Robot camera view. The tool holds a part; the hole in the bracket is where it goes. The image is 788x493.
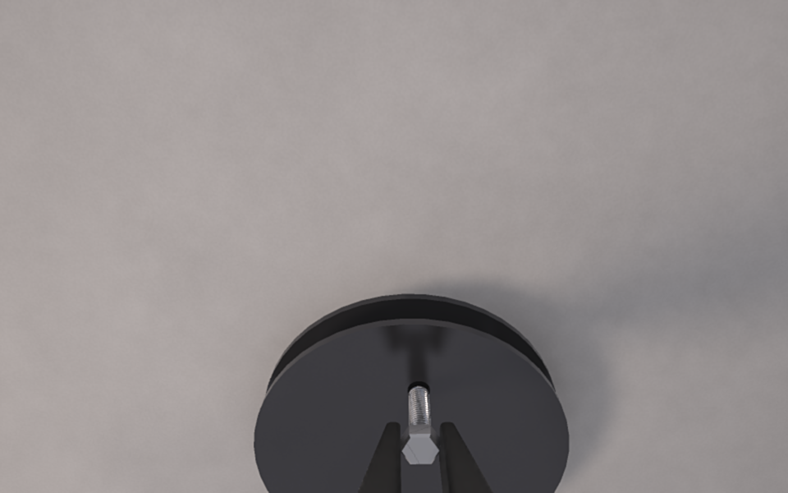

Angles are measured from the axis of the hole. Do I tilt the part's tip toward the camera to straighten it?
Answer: Yes.

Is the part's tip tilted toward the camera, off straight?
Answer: No.
